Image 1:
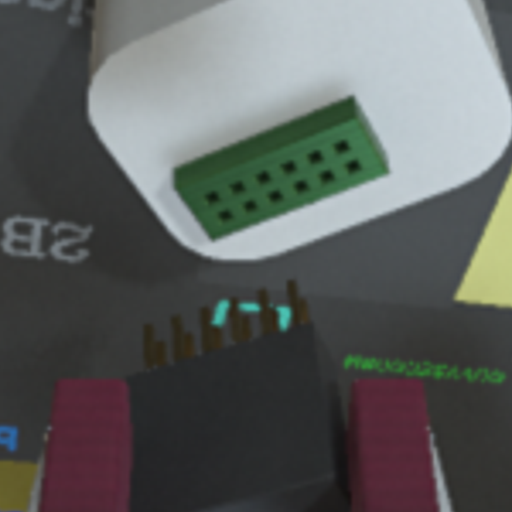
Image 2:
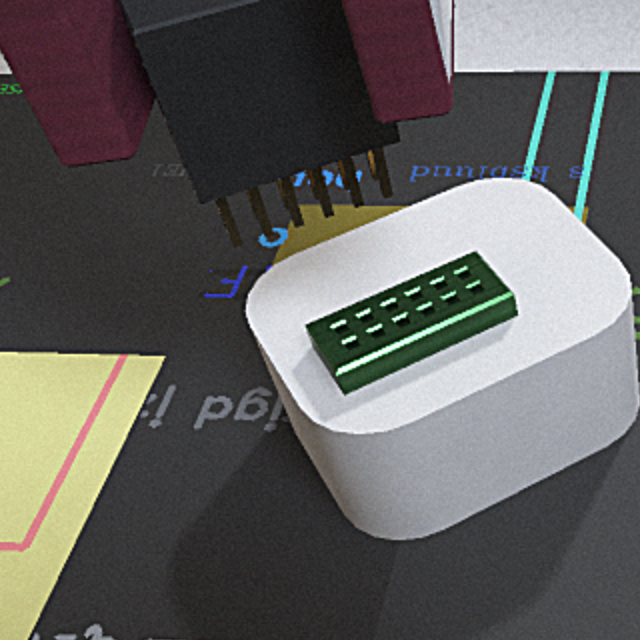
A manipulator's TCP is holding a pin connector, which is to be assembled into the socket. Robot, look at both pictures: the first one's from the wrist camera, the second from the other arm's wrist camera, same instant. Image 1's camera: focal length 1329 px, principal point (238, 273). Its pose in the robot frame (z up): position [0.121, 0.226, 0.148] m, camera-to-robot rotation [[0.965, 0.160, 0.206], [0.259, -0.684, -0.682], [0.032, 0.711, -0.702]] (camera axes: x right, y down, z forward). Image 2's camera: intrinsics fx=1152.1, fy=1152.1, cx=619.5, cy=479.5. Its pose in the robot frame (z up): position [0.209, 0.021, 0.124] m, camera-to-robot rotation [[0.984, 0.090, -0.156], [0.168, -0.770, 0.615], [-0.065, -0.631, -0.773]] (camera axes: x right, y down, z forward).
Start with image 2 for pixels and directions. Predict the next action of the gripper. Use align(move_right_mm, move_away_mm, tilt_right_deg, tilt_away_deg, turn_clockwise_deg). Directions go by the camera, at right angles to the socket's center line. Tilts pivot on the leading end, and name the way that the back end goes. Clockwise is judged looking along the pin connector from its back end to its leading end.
align(8.0, 1.4, -2, 3, -5)
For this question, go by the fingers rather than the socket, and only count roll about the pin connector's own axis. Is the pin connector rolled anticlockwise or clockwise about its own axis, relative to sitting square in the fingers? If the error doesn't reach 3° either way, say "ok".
Anticlockwise
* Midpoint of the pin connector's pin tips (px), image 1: (225, 313)
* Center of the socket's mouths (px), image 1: (281, 182)
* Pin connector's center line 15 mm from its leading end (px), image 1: (234, 420)
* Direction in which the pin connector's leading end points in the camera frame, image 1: [-0.07, -0.75, 0.66]
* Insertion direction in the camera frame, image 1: [-0.03, -0.71, 0.70]
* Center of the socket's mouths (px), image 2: (409, 307)
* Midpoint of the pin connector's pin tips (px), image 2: (309, 209)
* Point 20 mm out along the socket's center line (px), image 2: (373, 176)
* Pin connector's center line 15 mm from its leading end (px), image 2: (274, 95)
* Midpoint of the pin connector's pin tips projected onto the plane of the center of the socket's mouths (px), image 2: (349, 331)
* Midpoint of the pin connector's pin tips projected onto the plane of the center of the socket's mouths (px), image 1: (221, 203)
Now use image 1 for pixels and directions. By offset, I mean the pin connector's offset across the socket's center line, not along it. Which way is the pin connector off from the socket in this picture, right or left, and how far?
Left, 7.6 mm
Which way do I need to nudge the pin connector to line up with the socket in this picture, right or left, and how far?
Right, 7.6 mm
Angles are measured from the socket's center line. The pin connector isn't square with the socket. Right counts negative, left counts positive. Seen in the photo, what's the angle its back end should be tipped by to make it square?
2°
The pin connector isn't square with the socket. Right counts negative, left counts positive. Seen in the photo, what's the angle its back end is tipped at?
-2°
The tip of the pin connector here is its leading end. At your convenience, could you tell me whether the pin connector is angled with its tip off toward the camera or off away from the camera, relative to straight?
Toward
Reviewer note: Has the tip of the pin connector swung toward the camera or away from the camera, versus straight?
The tip has swung 3° toward the camera.
